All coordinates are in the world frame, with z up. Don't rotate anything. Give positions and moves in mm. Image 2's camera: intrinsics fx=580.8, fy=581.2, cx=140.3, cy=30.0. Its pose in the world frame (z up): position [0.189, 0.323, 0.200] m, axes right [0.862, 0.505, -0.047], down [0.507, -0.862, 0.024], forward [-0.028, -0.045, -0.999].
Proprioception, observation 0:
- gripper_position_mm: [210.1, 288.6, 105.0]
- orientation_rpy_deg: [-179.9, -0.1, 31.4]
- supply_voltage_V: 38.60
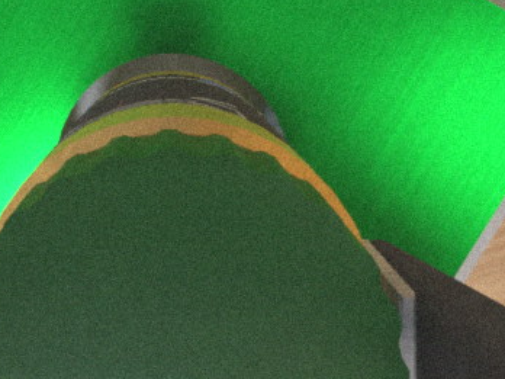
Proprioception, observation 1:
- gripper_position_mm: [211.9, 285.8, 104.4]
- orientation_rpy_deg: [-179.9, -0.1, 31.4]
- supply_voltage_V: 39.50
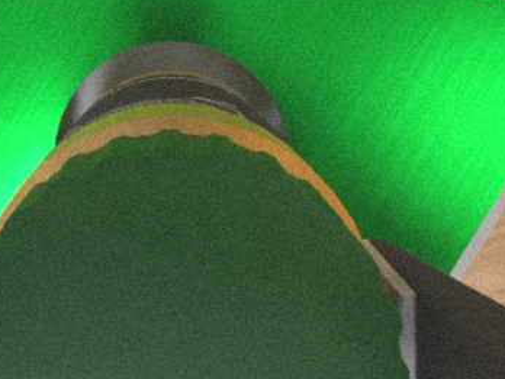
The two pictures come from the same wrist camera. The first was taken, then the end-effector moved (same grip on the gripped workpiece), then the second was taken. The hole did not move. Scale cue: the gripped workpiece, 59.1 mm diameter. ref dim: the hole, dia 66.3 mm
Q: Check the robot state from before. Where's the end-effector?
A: [211.9, 285.8, 104.4]

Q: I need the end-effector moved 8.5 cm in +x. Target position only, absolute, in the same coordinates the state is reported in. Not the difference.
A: [296.9, 285.8, 104.4]
